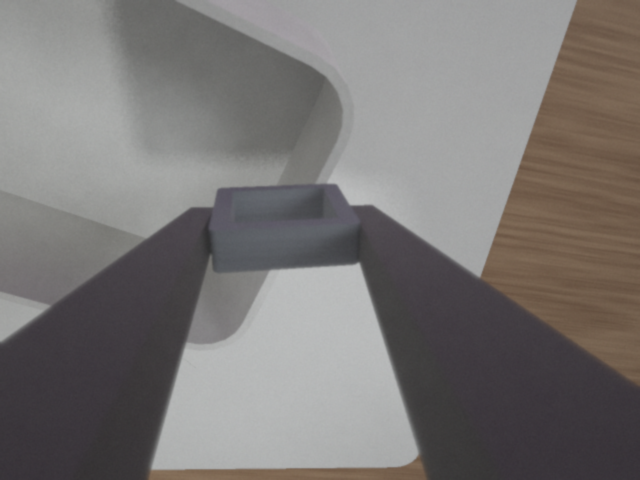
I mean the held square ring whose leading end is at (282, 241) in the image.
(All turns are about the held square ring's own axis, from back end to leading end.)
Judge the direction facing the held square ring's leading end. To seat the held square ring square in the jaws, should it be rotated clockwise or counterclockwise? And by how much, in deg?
counterclockwise, 3°
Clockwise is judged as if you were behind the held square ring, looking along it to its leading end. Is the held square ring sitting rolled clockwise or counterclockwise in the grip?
counterclockwise
